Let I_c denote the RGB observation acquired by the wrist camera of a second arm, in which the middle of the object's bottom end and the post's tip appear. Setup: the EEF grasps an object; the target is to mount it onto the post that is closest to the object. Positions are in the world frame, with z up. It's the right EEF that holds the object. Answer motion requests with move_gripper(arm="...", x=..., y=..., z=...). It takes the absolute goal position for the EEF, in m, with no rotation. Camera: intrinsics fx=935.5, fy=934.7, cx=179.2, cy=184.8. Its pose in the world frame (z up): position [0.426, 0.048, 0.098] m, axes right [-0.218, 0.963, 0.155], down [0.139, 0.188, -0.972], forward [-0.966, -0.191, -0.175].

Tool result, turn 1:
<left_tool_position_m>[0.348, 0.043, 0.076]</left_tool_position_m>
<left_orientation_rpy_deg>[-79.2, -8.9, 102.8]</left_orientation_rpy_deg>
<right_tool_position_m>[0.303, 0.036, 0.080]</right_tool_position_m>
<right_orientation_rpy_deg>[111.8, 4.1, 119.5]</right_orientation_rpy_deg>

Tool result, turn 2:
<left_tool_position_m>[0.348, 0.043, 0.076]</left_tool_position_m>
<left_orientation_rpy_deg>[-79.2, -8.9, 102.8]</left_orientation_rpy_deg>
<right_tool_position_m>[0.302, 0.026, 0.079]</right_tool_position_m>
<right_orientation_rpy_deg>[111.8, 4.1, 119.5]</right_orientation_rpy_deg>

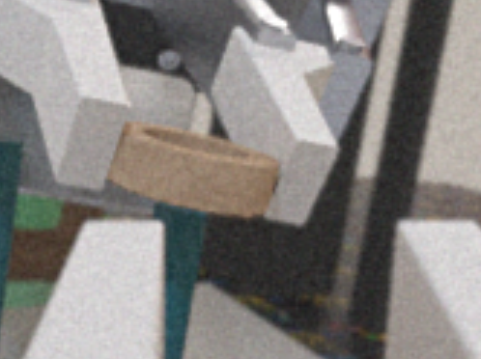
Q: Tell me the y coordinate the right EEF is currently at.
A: 0.026

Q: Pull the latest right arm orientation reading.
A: [111.8, 4.1, 119.5]

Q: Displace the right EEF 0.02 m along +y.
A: move_gripper(arm="right", x=0.302, y=0.046, z=0.079)
